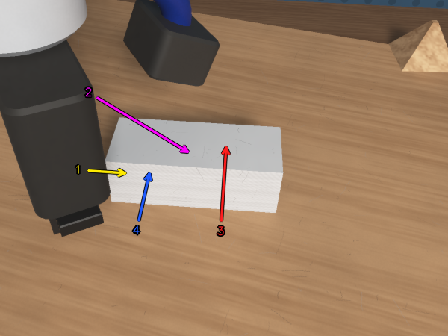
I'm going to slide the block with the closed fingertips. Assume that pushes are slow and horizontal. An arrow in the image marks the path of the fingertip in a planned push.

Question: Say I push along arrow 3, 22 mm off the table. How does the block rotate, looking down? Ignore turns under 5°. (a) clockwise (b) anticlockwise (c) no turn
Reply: b
